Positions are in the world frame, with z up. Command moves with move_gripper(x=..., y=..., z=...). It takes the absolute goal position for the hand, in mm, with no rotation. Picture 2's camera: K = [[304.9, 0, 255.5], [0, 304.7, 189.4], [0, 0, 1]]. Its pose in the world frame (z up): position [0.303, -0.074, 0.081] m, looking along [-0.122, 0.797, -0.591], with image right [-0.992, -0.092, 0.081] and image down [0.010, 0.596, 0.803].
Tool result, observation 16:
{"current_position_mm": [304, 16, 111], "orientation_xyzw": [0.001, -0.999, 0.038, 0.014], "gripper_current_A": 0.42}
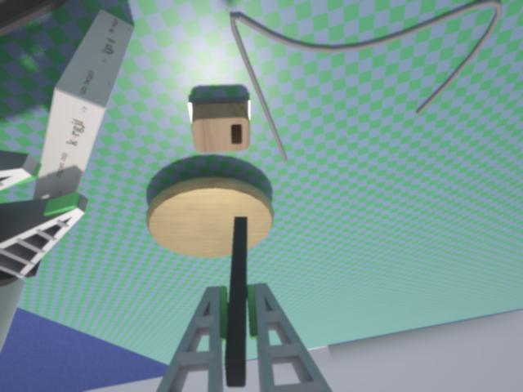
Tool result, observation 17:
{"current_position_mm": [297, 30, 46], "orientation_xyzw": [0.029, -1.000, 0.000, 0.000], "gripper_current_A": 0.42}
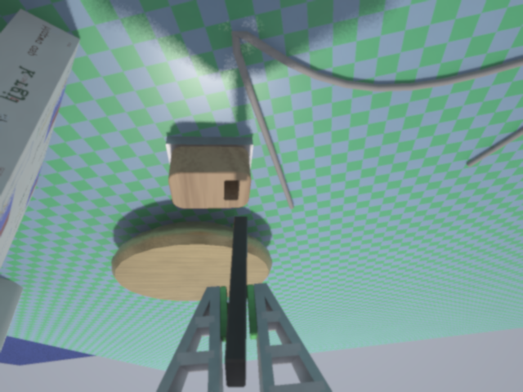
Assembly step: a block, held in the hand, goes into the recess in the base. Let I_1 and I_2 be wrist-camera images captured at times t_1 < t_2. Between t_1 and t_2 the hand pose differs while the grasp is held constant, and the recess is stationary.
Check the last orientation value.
[0.029, -1.000, 0.000, 0.000]
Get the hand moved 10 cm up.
move_gripper(x=297, y=30, z=146)
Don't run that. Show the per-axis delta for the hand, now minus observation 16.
[-7, 14, -65]
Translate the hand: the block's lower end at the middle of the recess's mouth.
move_gripper(x=300, y=32, z=24)
